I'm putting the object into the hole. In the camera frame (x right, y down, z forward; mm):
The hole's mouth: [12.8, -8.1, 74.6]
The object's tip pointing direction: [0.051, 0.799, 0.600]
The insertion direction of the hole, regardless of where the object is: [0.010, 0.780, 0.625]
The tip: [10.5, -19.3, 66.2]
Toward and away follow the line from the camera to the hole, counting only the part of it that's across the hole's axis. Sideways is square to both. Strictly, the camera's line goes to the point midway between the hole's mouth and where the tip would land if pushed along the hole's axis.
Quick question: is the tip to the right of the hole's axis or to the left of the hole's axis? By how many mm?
Left, 2 mm
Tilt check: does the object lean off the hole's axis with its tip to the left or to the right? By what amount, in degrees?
Right, 3°
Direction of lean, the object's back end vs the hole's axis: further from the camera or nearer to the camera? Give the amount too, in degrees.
Further, 1°
